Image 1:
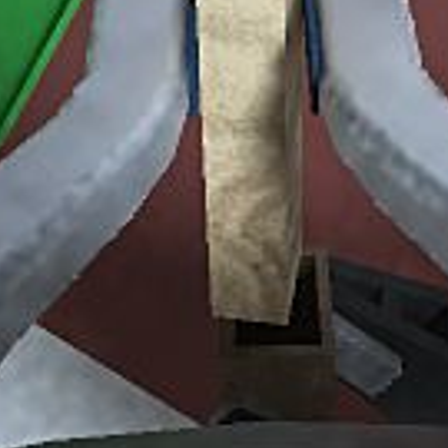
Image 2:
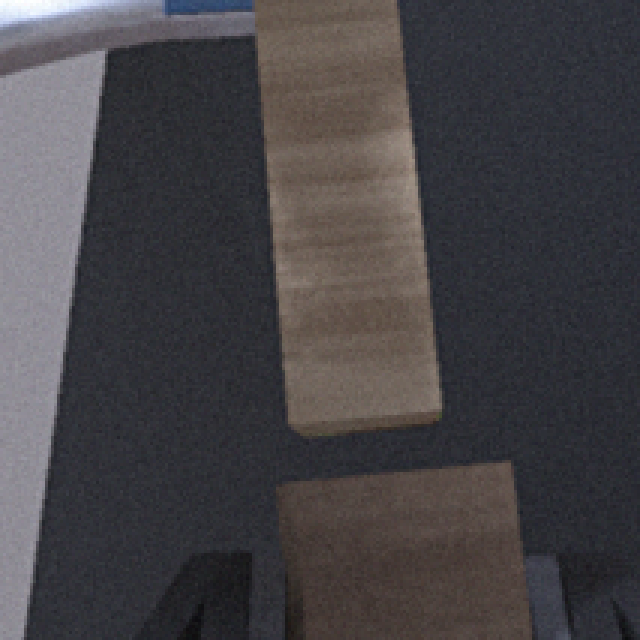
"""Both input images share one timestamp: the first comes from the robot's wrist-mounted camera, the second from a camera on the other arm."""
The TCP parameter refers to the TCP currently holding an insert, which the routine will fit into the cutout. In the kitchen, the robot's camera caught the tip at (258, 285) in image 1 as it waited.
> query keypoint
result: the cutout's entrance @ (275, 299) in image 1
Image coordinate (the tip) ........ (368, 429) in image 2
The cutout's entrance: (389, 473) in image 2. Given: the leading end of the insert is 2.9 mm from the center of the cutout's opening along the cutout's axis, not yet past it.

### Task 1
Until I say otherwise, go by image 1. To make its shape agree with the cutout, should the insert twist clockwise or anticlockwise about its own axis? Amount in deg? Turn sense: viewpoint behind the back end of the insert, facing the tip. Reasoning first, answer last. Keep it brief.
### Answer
Across its tip, its midline runs from (229, 282) to (288, 289)
Matched to the cutout, that would run from (228, 286) to (288, 284)
So it's rolled about 11° clockwise
So: 11 deg anticlockwise
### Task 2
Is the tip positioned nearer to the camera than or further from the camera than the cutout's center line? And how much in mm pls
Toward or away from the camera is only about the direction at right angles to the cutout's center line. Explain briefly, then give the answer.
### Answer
Image 1: tip at (258, 285), cutout at (275, 299)
Image 2: tip at (368, 429), cutout at (389, 473)
Let g be the gap along the axis, d the offset away from image 1's camera, and s the offset to the right in image 1
s ≈ -1.6 mm
In image 1 it looks 1.3 mm out along the axis: 0.67 g + 0.74 d + 0.01 s = 1.3
In image 2 it looks 2.9 mm out along the axis: 1.0 g + 0.01 s = 2.9
Solving: g = 2.9 mm, d = -0.9 mm
So: 0.9 mm nearer
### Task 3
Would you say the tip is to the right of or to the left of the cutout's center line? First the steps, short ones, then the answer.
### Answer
Tip at (258, 285), cutout at (275, 299)
Gap along the axis ≈ 2.9 mm
Pushed straight in, it lands at (259, 306)
Its miss has a component of 16.3 px to the left
Scale that way ≈ 10.02 px/mm
Offset = 16.3 / 10.02 = 1.6 mm
So: Left
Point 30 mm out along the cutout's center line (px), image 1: (271, 59)
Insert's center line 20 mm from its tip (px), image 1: (254, 127)
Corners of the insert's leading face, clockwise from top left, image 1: (237, 250), (294, 256), (281, 323), (220, 316)
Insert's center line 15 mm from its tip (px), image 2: (347, 206)
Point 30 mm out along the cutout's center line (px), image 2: (344, 32)
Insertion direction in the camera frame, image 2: [0.09, 0.95, -0.30]
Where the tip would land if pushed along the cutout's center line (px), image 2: (373, 475)
